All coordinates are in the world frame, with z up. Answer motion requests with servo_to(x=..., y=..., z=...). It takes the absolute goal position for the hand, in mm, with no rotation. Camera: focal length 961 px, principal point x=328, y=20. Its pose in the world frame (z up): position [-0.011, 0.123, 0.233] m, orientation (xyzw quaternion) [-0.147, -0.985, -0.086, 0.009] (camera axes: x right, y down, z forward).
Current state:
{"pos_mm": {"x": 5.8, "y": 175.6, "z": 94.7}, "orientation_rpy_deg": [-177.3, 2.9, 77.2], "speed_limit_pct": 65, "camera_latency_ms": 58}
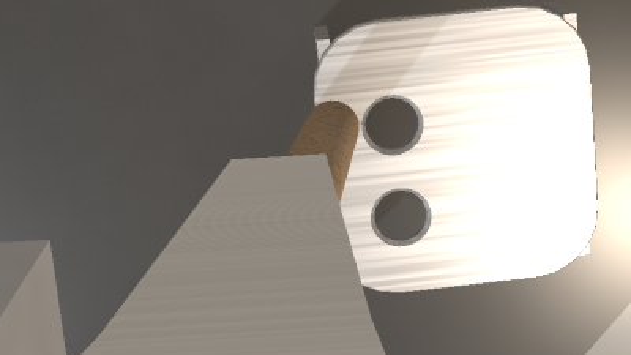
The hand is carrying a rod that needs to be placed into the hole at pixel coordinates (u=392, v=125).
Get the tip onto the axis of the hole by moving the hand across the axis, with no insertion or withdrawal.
servo_to(x=-7.3, y=179.9, z=94.7)
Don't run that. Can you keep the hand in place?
servo_to(x=5.8, y=175.6, z=94.7)
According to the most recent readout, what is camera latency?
58 ms
